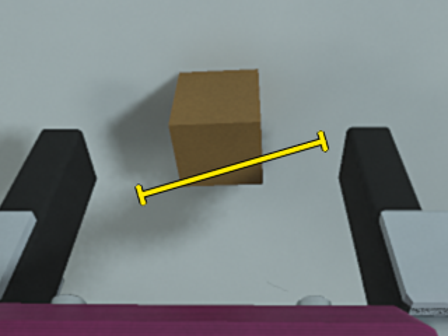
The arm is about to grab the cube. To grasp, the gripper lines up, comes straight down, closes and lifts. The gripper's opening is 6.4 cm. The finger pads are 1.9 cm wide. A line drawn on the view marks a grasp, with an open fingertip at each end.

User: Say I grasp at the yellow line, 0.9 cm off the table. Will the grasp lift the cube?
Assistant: No
